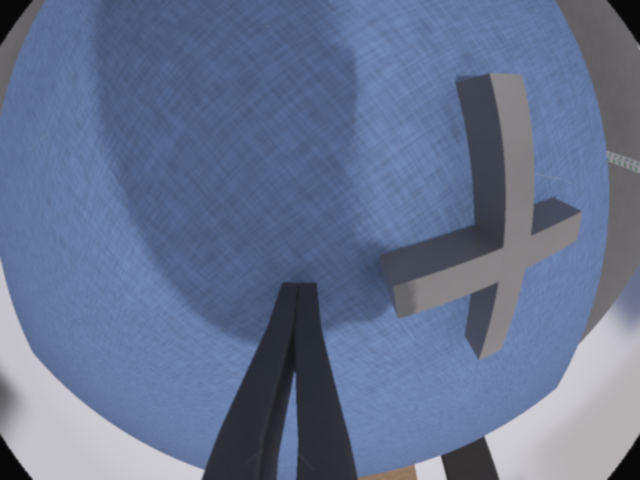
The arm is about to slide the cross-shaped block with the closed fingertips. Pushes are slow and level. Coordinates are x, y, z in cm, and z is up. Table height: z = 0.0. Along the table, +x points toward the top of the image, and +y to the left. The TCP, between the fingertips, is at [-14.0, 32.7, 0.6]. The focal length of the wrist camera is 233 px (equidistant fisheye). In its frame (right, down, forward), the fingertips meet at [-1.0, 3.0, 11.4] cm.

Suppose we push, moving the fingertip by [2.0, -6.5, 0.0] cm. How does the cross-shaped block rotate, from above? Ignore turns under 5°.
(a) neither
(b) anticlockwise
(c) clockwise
a

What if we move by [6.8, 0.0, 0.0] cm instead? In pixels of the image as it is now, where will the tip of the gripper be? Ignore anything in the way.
[294, 158]

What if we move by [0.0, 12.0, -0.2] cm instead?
[125, 283]

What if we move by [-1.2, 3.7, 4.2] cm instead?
[211, 377]
